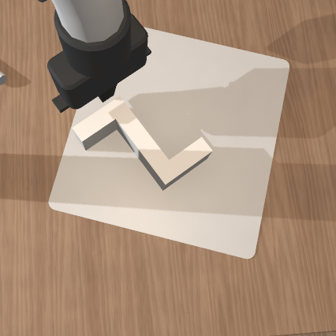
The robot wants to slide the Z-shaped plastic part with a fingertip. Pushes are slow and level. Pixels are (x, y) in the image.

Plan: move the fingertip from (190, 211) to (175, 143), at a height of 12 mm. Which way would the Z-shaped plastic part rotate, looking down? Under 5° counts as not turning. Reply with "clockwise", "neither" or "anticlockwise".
anticlockwise
